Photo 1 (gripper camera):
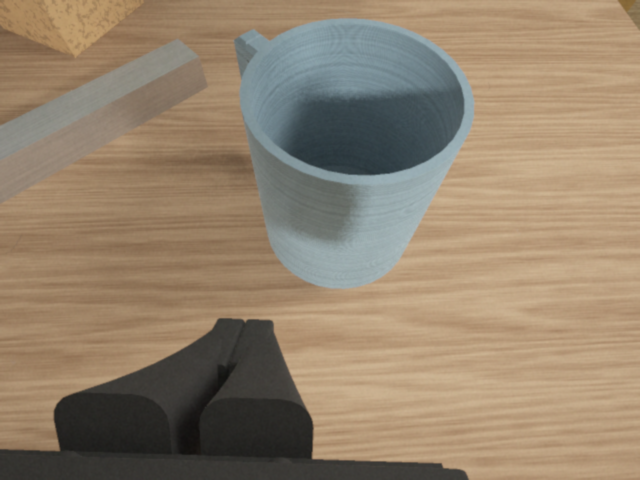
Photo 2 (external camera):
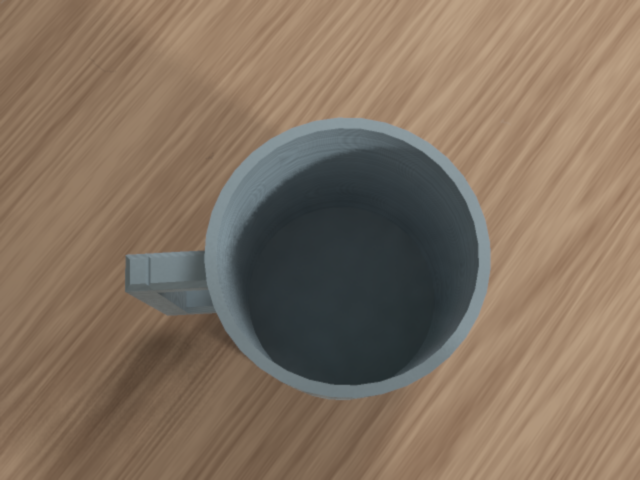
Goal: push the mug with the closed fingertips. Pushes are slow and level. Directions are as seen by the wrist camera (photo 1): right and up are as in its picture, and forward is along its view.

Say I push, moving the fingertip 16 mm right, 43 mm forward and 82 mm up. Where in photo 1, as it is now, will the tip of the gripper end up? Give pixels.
[301, 124]

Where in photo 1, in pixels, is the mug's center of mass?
[335, 173]

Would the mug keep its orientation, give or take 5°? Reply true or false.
false

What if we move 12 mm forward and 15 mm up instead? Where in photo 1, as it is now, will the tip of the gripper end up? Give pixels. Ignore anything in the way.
[252, 284]

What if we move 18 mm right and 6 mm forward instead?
[300, 330]

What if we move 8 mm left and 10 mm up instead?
[222, 304]

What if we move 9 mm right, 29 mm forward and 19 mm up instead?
[282, 270]
